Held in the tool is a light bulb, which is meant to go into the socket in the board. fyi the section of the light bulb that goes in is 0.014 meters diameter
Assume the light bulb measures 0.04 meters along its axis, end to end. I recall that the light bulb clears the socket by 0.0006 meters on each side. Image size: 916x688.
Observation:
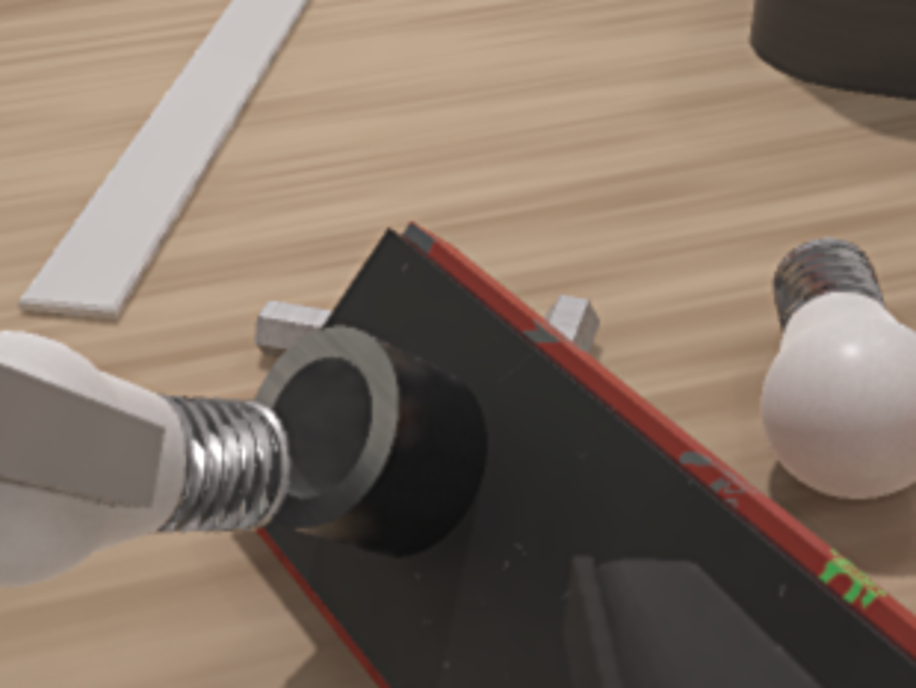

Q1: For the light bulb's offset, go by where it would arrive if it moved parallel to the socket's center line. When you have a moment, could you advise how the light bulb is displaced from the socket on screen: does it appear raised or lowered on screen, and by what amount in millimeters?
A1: Lowered, 6 mm

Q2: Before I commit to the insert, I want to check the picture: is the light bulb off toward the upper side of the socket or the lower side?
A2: It's off toward the lower side in the picture.

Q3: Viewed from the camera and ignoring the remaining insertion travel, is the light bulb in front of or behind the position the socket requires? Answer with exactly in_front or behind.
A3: behind

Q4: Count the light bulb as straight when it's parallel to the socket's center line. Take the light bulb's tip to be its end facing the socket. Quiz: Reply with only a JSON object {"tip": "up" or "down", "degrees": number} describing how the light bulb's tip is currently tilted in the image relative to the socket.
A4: {"tip": "up", "degrees": 12.8}

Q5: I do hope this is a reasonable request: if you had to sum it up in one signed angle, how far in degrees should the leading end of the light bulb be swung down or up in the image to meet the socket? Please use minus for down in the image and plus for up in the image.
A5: -12.8°

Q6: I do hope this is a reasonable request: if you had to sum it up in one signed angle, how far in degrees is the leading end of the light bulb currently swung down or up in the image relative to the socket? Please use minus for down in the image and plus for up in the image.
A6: +12.8°
